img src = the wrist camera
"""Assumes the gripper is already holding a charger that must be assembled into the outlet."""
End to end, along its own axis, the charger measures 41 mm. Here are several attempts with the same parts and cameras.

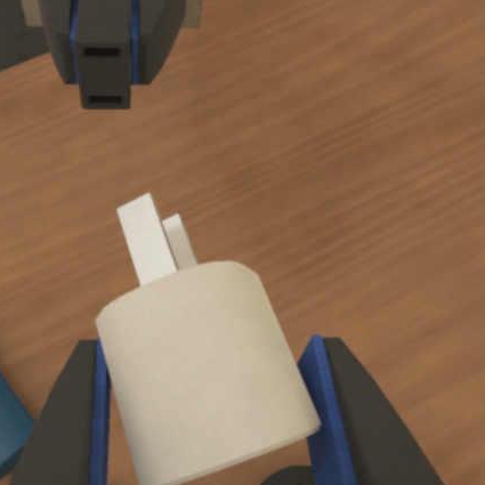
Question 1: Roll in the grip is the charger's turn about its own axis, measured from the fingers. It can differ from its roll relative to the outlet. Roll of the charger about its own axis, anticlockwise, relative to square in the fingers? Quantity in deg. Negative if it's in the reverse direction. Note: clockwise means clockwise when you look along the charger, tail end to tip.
27

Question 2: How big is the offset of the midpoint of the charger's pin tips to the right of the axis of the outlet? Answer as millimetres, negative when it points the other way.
9.5

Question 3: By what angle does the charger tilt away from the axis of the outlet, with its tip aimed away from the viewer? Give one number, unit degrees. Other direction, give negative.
-8

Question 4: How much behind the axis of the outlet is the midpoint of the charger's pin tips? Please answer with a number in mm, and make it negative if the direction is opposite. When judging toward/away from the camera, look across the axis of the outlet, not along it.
2.9

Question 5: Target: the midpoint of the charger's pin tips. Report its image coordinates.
(150, 210)

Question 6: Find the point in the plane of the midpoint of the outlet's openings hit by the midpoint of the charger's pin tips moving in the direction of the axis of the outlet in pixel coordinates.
(148, 90)

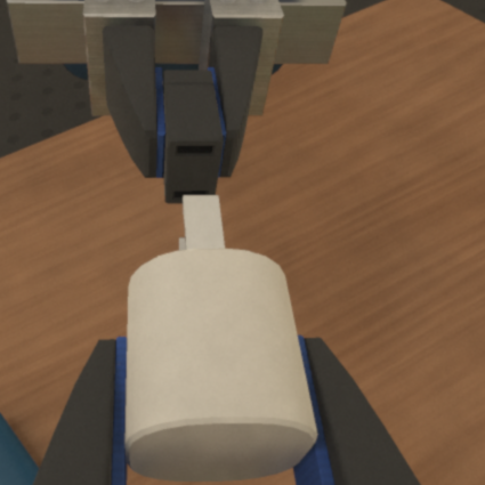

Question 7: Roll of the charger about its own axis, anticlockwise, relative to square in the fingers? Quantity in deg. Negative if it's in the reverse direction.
0

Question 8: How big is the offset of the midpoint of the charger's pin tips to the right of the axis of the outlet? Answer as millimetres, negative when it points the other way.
0.0

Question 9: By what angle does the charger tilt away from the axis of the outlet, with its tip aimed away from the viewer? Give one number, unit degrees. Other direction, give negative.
-2

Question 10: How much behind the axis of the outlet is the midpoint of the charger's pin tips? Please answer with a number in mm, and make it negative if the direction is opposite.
0.0

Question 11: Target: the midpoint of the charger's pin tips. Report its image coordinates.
(197, 218)

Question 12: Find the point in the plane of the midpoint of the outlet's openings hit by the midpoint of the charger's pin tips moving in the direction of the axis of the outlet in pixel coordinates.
(192, 174)

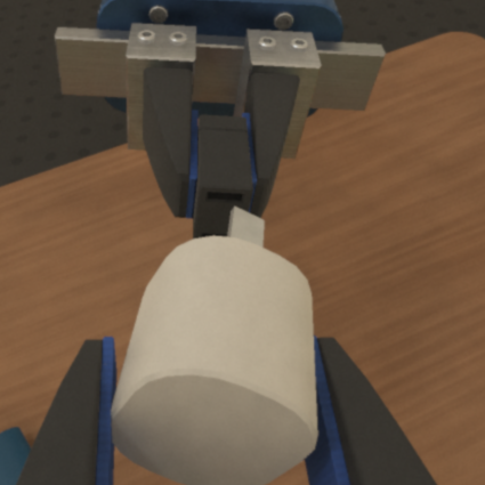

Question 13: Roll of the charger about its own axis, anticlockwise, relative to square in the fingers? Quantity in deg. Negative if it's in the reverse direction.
-22

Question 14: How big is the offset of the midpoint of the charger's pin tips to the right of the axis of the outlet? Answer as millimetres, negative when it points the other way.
1.9

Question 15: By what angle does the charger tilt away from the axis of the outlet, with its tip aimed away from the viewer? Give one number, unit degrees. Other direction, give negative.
8

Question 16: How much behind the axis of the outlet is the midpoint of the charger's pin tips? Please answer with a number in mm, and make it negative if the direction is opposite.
-2.8

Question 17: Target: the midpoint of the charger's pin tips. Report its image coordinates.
(231, 235)

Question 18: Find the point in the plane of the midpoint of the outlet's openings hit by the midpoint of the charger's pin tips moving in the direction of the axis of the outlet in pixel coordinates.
(230, 209)

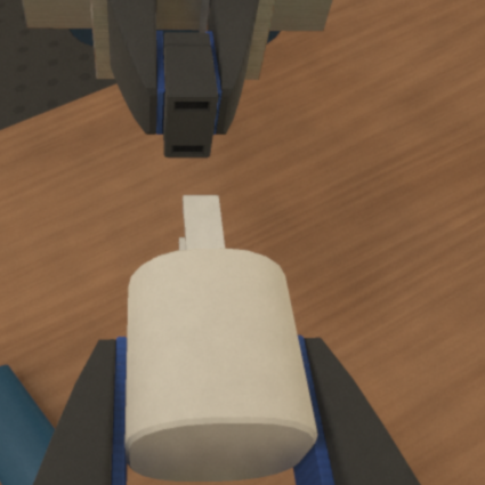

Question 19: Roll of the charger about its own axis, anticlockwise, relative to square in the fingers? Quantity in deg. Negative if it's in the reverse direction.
0

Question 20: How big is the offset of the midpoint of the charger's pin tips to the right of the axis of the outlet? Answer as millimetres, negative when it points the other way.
0.0

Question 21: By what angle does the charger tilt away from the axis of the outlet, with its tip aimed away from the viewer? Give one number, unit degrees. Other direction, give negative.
0

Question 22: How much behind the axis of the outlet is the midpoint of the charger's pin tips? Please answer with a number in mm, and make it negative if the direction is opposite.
0.0

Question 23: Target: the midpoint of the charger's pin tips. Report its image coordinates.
(197, 218)

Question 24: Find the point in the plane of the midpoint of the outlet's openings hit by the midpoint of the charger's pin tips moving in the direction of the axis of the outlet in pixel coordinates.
(189, 129)

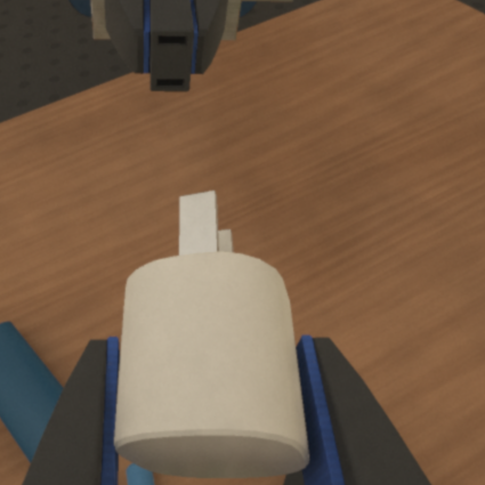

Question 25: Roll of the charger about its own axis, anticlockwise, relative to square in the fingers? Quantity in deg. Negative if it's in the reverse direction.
20

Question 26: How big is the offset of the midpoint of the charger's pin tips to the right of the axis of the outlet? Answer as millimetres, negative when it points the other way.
4.9

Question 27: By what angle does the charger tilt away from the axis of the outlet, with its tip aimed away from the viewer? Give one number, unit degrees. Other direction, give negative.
-6

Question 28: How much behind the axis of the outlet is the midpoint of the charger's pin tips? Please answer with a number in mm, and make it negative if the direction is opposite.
-1.7

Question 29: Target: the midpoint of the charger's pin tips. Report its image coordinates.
(207, 214)

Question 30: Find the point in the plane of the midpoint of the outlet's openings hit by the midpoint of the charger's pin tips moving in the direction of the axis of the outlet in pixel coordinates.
(189, 55)

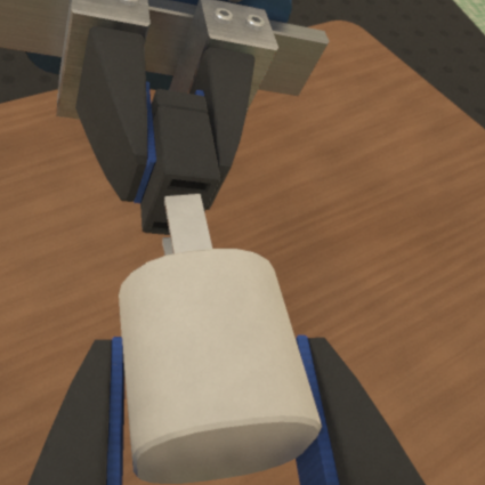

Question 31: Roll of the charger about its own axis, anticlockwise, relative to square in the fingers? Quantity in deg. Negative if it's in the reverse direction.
0

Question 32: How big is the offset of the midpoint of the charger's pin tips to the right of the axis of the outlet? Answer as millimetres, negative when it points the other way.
-0.2

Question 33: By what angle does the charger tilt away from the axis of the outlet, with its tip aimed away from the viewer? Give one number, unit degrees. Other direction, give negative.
-1

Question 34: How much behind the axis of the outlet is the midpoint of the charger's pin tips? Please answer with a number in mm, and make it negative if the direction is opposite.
-0.2

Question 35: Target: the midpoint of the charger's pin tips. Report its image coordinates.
(179, 217)

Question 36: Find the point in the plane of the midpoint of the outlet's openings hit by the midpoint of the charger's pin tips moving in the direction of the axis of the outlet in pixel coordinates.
(178, 207)

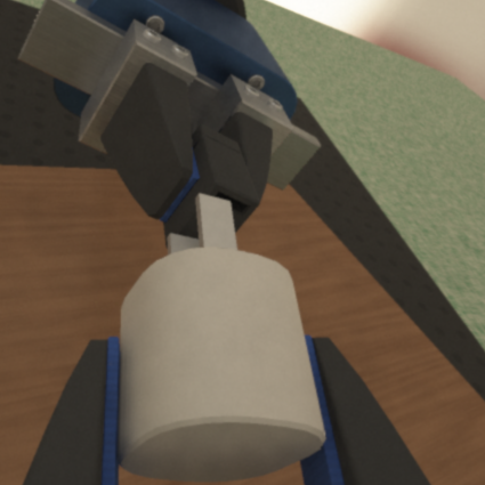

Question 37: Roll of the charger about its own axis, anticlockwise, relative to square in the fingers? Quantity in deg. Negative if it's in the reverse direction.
-21

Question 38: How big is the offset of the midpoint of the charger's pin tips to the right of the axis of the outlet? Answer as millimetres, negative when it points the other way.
-2.4

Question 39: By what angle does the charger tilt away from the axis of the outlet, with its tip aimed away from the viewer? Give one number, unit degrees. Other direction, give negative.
-13

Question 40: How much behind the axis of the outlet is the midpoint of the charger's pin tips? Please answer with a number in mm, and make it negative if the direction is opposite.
-5.0

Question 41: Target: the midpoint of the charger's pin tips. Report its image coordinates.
(197, 218)

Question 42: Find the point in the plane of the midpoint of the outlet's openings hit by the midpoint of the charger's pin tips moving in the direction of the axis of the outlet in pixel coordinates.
(195, 209)

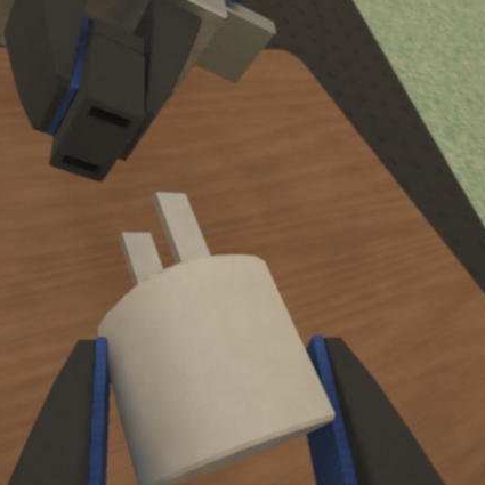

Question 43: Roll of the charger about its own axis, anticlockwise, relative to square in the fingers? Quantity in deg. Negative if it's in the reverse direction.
-30

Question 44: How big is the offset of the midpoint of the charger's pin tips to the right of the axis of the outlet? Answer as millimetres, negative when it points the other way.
10.3

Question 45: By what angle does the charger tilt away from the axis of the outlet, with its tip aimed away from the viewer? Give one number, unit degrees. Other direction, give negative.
-8

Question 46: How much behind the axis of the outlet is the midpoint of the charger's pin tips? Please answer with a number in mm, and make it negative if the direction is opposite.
9.3

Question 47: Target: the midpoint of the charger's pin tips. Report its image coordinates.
(150, 214)

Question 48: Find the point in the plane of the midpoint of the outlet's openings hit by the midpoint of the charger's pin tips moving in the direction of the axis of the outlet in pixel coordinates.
(149, 181)
